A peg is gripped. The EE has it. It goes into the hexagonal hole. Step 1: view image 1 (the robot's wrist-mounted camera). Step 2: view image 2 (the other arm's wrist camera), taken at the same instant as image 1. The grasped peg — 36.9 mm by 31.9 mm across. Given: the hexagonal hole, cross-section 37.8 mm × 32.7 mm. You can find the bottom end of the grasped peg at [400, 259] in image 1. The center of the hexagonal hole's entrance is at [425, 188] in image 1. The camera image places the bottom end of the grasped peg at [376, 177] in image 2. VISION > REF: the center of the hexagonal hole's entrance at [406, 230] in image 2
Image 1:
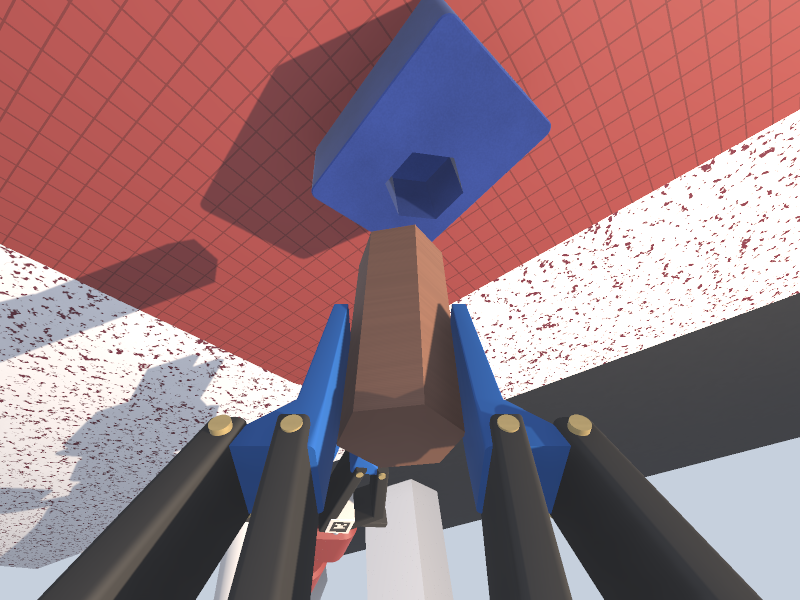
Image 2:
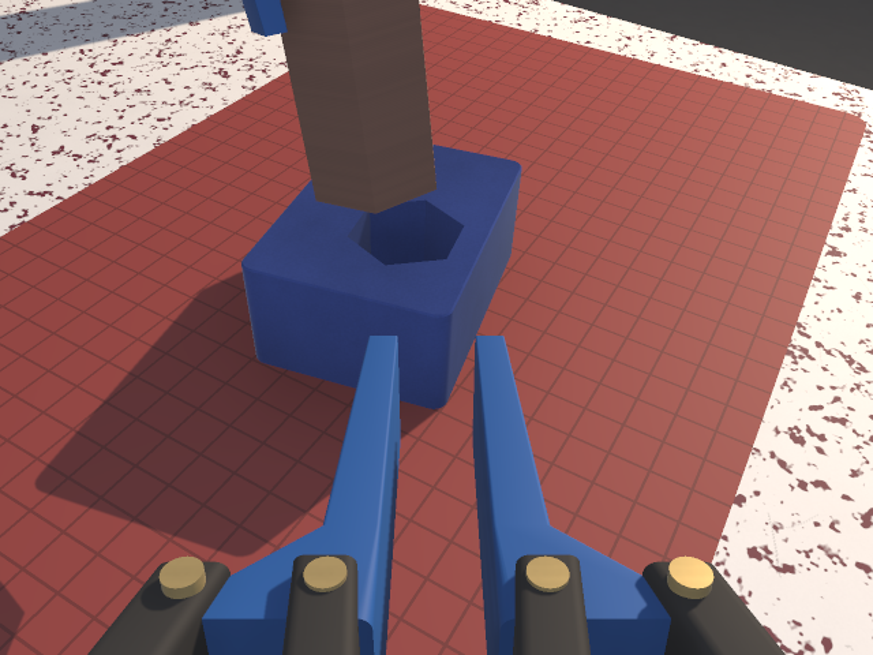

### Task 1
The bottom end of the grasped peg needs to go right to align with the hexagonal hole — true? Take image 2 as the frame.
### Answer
yes
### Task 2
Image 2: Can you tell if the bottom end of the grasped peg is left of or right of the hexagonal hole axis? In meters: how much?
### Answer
left, 0.0087 m
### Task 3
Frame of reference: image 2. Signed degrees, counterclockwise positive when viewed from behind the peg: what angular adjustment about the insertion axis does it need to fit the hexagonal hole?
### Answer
-21
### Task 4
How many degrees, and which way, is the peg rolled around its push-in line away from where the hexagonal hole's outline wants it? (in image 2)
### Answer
21° counterclockwise.
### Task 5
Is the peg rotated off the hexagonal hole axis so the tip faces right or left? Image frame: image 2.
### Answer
right
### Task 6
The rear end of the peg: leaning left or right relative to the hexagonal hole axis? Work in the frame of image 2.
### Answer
left
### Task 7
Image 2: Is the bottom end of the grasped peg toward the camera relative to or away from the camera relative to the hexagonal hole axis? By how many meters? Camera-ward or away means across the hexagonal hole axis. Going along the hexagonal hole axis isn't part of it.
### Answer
toward, 0.0193 m
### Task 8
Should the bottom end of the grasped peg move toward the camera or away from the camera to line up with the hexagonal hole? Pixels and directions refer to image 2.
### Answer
away
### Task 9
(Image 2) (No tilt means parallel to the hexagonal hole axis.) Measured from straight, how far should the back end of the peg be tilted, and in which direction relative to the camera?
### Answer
3°, toward the camera
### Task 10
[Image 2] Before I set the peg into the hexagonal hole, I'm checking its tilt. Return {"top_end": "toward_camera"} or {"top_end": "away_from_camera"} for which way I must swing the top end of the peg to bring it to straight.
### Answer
{"top_end": "toward_camera"}
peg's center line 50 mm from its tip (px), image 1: [400, 345]
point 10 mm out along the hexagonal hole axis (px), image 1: [428, 200]
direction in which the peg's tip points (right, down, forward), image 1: [0.00, -0.67, 0.74]
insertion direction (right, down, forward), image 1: [-0.10, -0.73, 0.68]
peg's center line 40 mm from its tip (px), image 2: [354, 29]
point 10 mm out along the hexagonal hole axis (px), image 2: [406, 204]
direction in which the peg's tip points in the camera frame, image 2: [0.08, 0.76, 0.64]
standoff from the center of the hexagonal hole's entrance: 0.0313 m
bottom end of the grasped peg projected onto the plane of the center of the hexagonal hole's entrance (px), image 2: [378, 268]
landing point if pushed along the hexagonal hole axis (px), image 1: [393, 217]
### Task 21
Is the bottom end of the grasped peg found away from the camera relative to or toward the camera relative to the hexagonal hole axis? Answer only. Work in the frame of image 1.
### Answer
away
